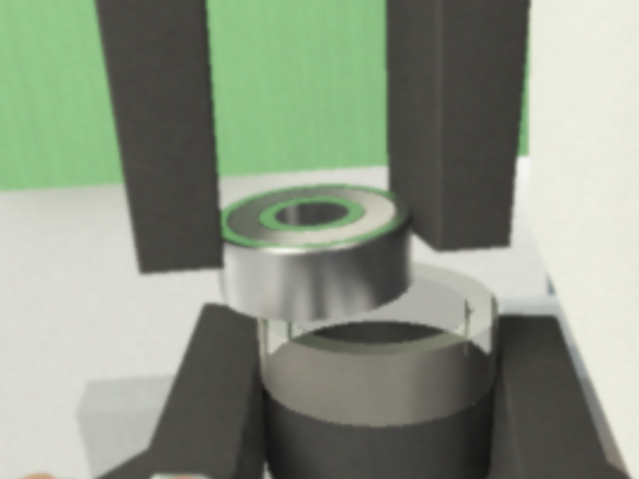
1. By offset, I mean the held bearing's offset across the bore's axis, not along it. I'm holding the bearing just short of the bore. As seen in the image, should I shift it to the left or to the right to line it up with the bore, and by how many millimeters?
To the right, 8 mm
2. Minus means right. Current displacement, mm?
8 mm
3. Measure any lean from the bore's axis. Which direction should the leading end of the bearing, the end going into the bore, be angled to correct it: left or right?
left
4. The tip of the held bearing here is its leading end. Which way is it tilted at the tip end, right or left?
right
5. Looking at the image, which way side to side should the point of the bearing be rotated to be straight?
Left
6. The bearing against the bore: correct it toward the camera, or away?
away
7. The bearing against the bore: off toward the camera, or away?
toward the camera
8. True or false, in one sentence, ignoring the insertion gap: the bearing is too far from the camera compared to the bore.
False, it is not too far from the camera.
